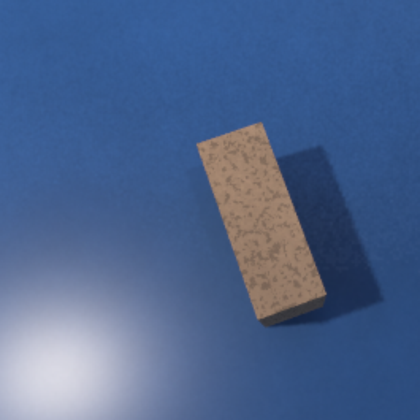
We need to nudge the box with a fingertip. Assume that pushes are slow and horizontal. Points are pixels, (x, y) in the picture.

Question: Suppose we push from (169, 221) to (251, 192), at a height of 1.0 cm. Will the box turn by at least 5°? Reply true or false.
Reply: true
